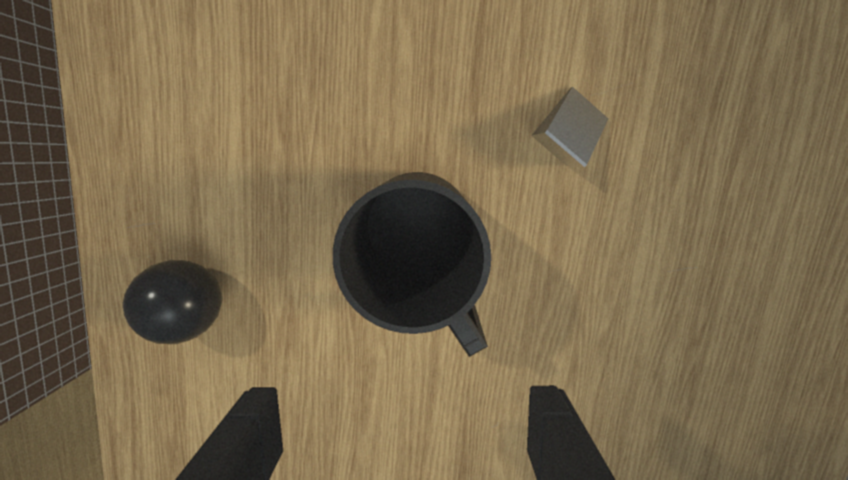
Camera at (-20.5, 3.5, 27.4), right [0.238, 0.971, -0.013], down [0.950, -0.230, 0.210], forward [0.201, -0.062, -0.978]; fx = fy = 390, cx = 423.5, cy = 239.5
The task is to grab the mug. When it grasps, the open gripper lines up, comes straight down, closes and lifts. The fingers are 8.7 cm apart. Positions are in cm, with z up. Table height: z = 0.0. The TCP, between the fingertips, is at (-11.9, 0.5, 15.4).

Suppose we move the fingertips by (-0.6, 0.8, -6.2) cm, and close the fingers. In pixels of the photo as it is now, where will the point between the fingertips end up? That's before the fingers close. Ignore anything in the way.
(423, 325)

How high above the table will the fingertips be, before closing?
9.2 cm

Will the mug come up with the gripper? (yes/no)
no

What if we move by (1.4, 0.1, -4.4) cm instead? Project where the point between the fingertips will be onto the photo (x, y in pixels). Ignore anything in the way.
(418, 383)
